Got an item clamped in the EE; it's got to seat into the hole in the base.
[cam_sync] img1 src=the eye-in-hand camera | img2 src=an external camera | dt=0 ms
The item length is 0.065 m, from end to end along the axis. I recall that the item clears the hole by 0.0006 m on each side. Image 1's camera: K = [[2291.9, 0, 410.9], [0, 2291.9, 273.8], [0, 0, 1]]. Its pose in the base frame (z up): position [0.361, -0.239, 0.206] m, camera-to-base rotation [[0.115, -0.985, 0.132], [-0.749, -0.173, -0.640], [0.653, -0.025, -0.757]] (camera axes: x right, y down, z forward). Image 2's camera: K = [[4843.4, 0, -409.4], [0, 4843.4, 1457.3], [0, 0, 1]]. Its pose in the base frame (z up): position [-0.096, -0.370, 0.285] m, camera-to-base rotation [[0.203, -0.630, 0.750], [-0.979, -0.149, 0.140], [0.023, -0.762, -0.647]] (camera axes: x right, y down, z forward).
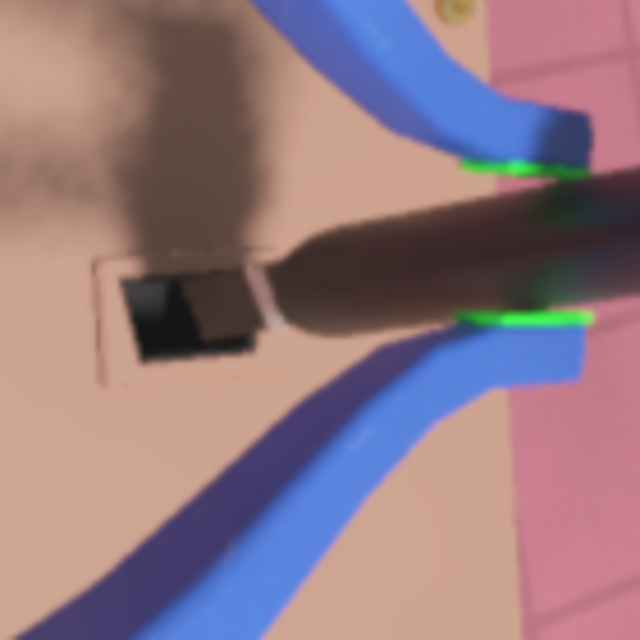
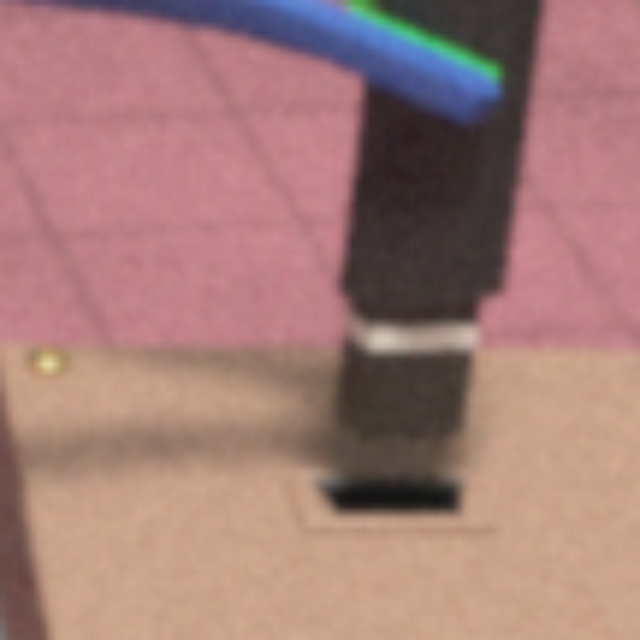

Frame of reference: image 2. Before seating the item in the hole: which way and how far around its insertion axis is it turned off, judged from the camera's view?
counterclockwise 8°
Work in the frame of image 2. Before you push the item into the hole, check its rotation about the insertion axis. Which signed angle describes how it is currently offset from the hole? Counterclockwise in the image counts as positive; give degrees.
+8°
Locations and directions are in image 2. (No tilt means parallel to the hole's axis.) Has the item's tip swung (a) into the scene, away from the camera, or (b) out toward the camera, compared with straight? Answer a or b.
b
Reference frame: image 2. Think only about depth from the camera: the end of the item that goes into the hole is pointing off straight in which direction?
Toward the camera
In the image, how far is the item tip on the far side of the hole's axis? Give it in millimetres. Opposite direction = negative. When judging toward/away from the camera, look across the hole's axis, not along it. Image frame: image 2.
1.7
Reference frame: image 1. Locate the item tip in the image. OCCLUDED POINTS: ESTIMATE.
(245, 297)
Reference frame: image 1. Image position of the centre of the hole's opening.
(196, 315)
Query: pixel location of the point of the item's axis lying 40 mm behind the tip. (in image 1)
(539, 247)
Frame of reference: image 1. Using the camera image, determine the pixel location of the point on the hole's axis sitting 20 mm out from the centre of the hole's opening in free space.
(326, 313)
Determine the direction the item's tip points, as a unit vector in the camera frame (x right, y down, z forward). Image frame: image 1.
[-0.65, 0.11, 0.75]
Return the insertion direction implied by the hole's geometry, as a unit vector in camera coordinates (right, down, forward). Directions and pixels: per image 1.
[-0.65, 0.03, 0.76]
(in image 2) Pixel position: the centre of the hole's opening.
(392, 495)
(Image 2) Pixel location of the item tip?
(403, 428)
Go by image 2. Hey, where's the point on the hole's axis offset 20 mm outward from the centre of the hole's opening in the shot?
(416, 327)
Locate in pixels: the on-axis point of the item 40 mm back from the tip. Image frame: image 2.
(450, 65)
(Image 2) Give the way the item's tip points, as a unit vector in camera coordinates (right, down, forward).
[-0.02, 0.81, 0.58]
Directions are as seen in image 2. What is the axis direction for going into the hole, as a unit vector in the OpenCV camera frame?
[-0.02, 0.76, 0.65]
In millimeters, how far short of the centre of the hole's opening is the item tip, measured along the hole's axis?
7.3 mm
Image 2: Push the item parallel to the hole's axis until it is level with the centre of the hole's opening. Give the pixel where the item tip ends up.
(394, 488)
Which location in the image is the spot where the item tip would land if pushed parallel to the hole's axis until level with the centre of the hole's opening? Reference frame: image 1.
(200, 298)
